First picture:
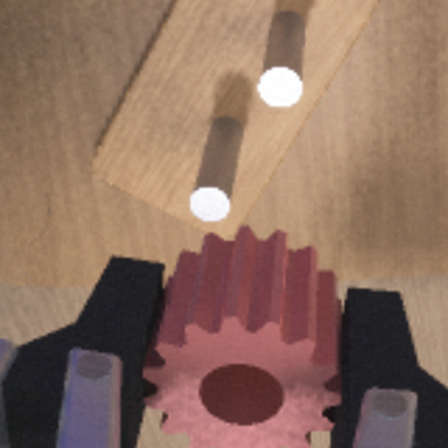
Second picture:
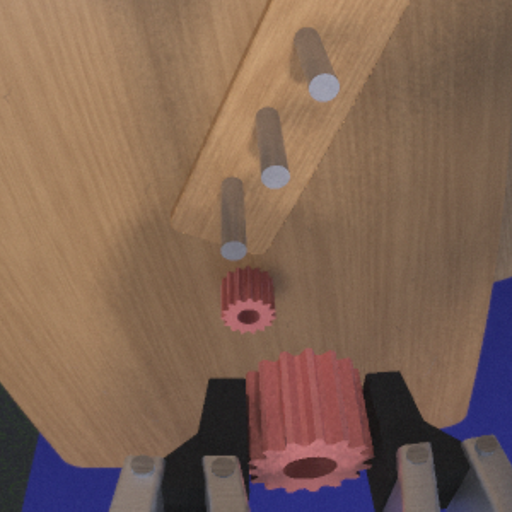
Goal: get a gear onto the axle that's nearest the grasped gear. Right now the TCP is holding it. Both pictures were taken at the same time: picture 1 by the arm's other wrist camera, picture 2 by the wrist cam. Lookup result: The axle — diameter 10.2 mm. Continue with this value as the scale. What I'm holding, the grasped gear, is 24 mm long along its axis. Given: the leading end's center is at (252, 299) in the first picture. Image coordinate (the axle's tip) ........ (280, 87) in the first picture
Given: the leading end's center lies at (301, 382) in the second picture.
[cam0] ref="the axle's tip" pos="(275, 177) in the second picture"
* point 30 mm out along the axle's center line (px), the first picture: (273, 143)
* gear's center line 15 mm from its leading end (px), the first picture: (245, 357)
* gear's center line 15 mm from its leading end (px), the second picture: (306, 435)
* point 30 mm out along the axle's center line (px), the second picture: (282, 232)
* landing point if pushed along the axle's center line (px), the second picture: (275, 177)
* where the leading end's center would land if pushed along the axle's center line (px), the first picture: (280, 87)
